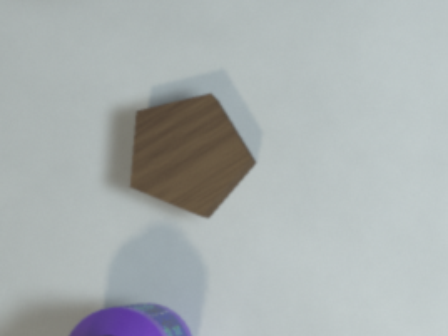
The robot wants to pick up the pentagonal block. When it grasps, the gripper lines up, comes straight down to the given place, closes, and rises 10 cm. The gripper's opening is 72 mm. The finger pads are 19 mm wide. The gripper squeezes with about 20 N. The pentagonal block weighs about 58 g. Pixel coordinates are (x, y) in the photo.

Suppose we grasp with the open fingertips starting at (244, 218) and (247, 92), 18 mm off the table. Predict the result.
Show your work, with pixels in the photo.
Way in: clear.
The fingers overlap it by 13 mm from their tips.
They meet a corner or a slope.
That's too steep for friction to hold.
Answer: It slips out as the fingers close.
